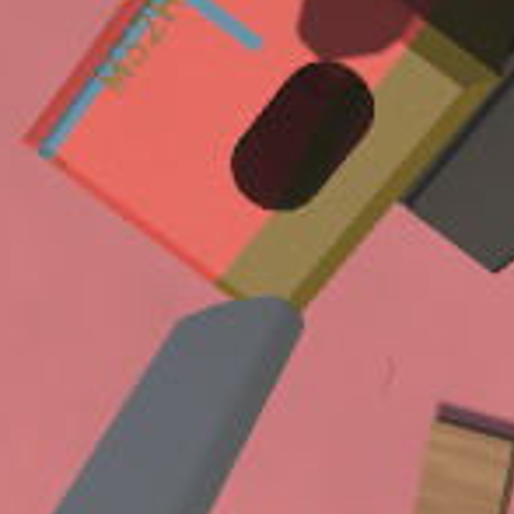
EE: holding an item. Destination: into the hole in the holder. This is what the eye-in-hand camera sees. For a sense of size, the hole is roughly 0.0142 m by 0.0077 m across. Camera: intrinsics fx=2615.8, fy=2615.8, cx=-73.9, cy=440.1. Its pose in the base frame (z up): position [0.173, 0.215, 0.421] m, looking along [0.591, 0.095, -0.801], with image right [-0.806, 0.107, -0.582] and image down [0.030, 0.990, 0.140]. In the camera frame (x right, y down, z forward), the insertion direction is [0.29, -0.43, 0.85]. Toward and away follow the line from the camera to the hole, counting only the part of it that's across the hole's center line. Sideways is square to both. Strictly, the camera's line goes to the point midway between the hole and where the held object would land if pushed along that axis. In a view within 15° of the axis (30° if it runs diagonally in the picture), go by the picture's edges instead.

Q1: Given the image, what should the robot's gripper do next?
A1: Tilt the item's rear end 3.4° to the far side, pivoting on its leading end. Roll it 41.5° counterclockwise, as seen from its rear end. Shift the item 2.2 mm left and 3.0 mm to the near side. Then slide it straight in.
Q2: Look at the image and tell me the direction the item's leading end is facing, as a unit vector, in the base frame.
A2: [0.27, -0.25, -0.93]
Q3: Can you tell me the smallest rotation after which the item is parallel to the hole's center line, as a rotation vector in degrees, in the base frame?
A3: [-4, 0, -1]
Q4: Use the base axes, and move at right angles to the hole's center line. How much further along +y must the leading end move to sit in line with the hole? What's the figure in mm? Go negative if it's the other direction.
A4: -3.6
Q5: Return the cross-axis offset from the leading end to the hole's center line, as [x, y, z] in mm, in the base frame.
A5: [-0.2, -3.6, 1.2]
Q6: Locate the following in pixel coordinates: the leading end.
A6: (248, 311)
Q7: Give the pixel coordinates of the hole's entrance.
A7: (301, 137)
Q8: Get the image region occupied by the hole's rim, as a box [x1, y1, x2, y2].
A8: [230, 60, 375, 212]
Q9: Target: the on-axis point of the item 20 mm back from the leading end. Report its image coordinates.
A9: (189, 411)
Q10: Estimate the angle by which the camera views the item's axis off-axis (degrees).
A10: 22.1
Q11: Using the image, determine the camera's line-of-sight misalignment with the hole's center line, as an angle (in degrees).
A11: 21.6
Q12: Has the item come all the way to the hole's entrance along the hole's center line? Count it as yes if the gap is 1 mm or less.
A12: no
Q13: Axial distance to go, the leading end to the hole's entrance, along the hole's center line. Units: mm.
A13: 27.0 mm
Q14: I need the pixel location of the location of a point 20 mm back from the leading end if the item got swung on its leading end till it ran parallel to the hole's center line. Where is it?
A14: (190, 430)
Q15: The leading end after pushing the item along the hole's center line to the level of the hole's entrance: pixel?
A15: (311, 181)
